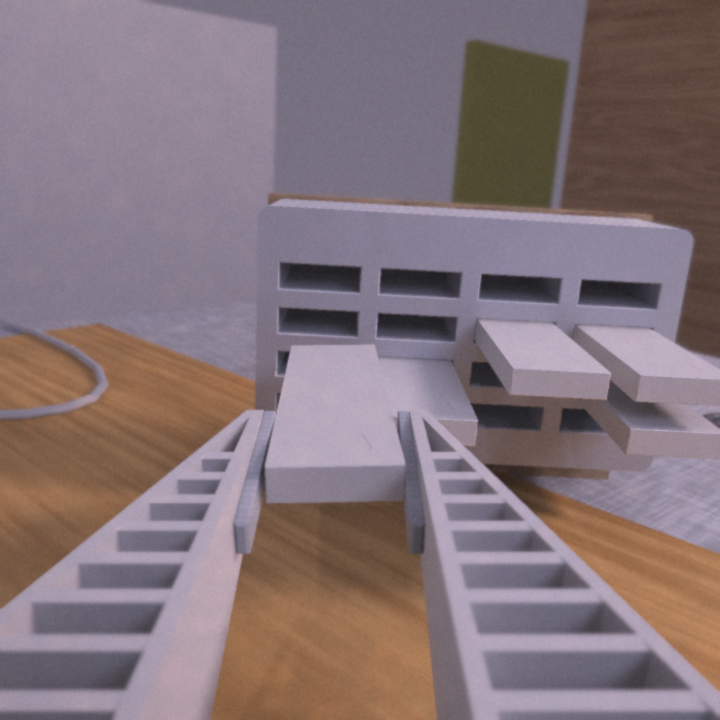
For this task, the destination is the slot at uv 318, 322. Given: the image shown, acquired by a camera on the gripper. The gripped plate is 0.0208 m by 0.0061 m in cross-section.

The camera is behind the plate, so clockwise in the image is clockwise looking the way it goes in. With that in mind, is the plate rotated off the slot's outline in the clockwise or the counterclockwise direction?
It's rotated off in the counterclockwise direction.
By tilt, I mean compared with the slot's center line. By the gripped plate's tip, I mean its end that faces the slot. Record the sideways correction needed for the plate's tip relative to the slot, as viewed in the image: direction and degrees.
Right, 2.3°
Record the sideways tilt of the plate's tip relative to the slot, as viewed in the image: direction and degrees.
Left, 2.3°
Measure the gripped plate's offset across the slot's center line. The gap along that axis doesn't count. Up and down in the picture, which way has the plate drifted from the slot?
Down
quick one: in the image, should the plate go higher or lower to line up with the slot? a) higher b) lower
a
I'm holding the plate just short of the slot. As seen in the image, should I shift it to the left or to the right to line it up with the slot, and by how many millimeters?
To the left, 4.7 mm
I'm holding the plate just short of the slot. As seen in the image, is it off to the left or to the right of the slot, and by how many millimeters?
To the right, 4.7 mm
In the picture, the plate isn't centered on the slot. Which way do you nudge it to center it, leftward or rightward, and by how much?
Leftward, 4.7 mm
